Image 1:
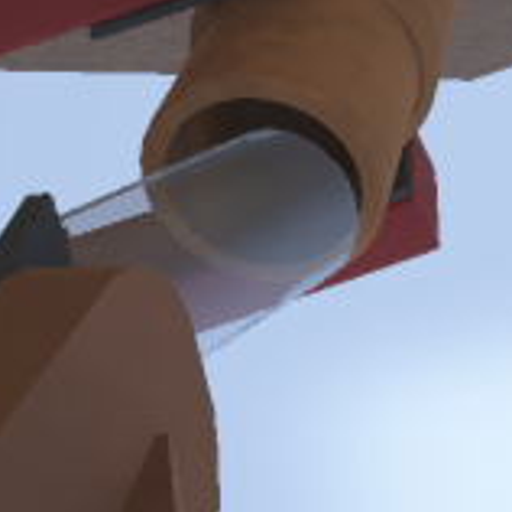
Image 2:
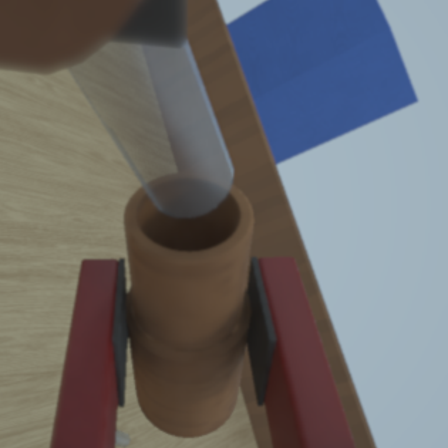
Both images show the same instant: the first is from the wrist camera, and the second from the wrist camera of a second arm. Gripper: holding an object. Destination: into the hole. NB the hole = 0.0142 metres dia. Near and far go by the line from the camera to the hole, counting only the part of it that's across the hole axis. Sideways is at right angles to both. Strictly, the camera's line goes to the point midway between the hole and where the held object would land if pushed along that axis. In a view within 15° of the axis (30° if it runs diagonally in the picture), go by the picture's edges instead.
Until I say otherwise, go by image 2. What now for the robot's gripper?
Tilt the object's tail end 16° to the right and 14° further from the camera, pivoting on its tip. Move the object 2 mm nearer to the camera. Then guide it straight in.
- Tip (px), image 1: (290, 204)
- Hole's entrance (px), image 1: (264, 184)
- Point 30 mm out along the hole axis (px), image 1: (158, 437)
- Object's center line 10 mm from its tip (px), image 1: (213, 246)
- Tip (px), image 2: (192, 183)
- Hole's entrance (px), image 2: (188, 212)
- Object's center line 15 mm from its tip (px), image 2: (156, 110)
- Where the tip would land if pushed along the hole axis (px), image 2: (191, 200)
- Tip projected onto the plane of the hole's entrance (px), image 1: (298, 183)
